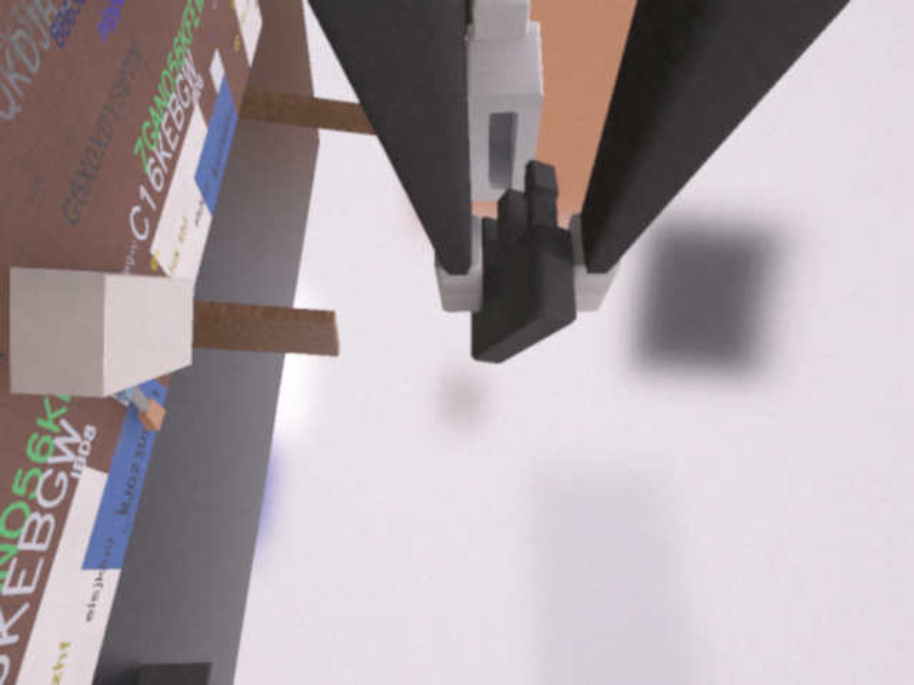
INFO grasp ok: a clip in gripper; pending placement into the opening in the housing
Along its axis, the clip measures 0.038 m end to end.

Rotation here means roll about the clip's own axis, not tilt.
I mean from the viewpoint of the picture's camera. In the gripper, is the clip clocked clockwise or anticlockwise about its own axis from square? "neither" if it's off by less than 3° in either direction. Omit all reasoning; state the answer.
Clockwise
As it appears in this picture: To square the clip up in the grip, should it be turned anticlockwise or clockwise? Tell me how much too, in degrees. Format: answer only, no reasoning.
25° anticlockwise
